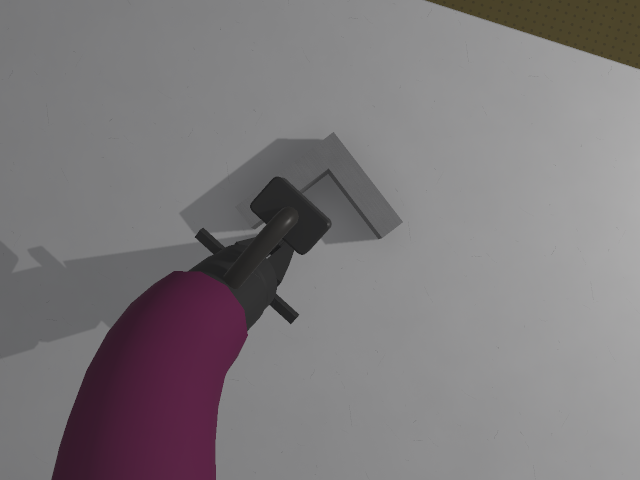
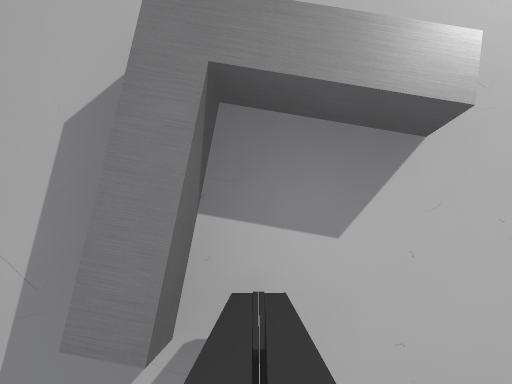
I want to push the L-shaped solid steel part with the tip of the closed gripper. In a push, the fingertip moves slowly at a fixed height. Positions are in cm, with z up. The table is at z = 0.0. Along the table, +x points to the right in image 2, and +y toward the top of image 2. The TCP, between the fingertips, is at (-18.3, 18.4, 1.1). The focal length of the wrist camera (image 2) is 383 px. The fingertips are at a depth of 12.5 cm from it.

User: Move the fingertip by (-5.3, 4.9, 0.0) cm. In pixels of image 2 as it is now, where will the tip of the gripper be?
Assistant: (105, 162)

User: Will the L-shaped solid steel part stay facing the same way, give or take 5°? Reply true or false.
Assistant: false

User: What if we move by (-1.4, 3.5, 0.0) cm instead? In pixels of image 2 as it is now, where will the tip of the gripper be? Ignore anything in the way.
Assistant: (217, 202)

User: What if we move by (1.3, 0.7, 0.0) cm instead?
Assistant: (298, 288)
